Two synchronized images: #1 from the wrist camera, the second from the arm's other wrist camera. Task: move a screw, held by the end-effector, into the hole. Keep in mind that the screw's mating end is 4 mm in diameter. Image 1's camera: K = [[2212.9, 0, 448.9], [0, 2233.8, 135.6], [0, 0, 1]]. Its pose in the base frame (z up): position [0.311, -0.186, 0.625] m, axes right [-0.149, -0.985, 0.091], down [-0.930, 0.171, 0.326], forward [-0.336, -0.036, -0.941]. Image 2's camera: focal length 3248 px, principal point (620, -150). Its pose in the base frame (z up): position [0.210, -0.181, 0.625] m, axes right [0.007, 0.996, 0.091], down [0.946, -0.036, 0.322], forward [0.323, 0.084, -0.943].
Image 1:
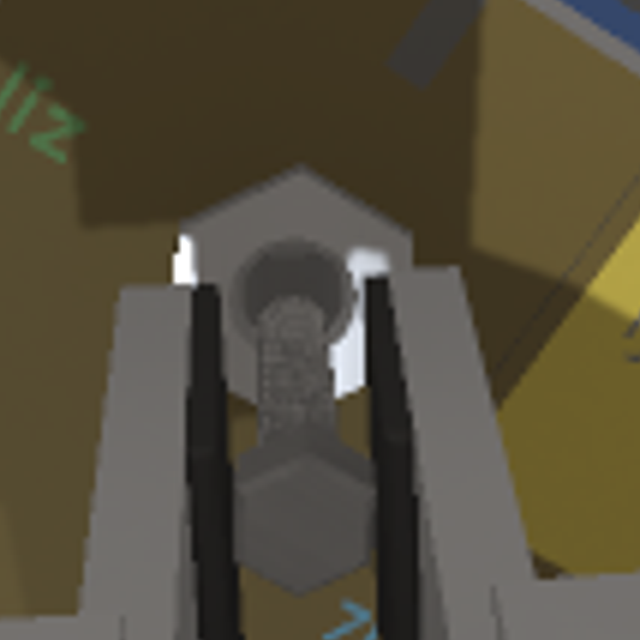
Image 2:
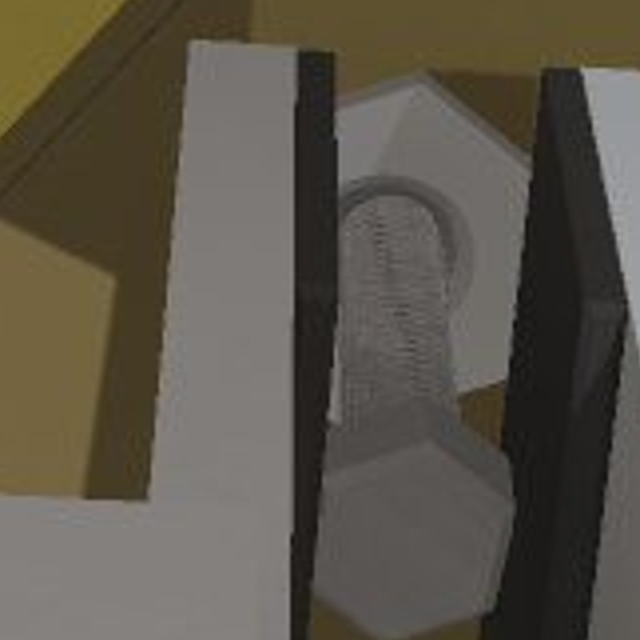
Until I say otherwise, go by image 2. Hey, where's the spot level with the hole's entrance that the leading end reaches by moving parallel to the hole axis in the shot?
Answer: (389, 229)
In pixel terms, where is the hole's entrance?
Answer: (382, 260)
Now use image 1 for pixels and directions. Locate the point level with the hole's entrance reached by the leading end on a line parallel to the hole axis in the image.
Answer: (292, 321)
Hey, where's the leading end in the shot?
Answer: (292, 329)
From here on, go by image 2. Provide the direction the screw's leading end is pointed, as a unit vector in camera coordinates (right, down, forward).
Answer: [-0.09, -0.32, 0.94]
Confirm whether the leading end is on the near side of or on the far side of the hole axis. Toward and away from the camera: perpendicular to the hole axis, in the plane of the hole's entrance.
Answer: Near side
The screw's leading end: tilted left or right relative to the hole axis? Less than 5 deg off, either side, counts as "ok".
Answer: ok
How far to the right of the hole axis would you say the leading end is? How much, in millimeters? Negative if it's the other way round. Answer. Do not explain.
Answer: 0.3
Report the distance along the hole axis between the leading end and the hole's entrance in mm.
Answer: 1.1 mm
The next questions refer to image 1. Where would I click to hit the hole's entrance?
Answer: (293, 299)
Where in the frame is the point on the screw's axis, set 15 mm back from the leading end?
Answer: (300, 461)
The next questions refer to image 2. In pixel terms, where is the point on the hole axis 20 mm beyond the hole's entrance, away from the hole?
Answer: (396, 542)
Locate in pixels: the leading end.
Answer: (389, 242)
